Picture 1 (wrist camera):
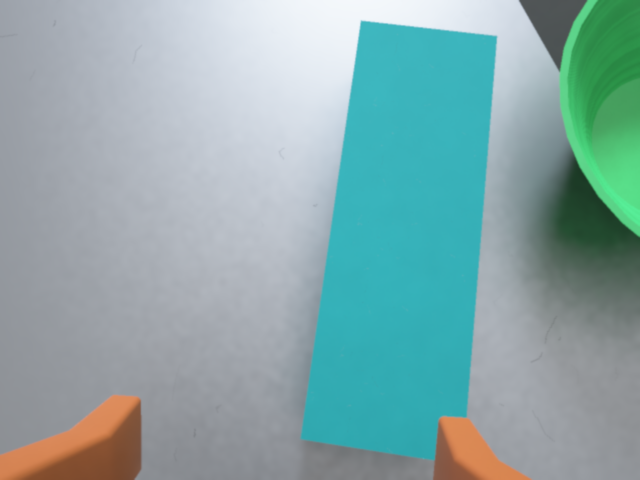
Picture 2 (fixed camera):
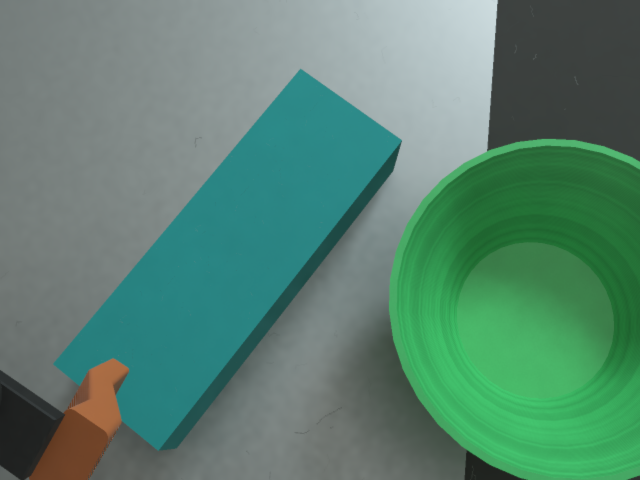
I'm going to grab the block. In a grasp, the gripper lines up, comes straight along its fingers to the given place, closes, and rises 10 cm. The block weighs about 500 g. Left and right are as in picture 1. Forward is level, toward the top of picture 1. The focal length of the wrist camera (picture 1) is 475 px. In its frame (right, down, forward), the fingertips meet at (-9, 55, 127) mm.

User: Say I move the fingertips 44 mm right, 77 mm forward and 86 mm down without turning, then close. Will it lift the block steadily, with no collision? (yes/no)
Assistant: yes

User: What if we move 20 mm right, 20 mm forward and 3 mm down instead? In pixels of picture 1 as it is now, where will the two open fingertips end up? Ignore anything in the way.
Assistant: (220, 358) and (501, 376)

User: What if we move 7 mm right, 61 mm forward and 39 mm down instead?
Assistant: (213, 242) and (424, 254)

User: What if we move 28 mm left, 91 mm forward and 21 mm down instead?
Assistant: (105, 149) and (329, 159)

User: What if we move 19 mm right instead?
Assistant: (212, 435) and (508, 455)
